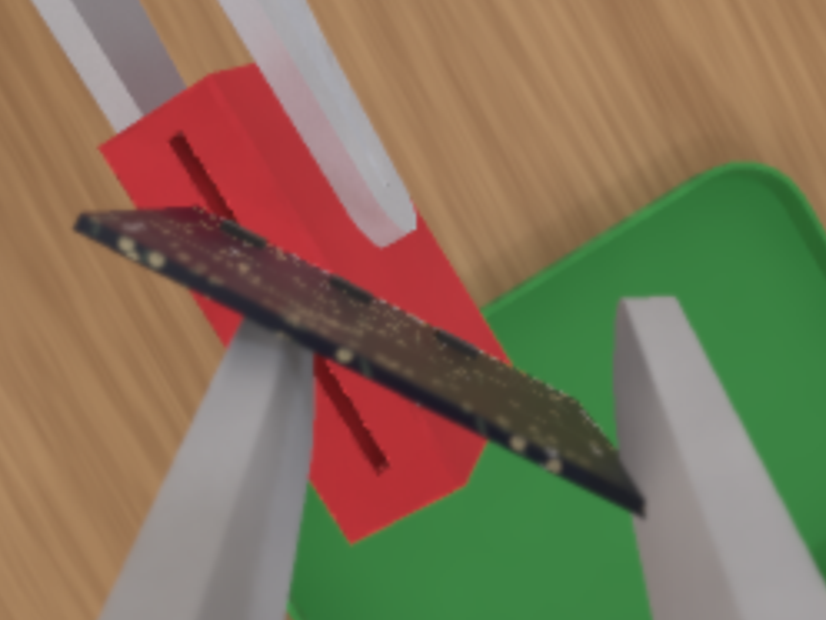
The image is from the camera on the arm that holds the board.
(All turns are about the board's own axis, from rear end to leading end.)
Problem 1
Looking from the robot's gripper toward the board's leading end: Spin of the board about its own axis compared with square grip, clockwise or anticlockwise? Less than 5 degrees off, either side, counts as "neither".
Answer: Clockwise
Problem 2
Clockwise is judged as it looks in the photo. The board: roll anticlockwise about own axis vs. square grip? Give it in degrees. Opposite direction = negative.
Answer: -28.5
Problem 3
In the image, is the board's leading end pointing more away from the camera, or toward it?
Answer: Away
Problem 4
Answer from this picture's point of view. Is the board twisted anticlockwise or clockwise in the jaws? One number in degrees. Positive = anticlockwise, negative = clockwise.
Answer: -28.5
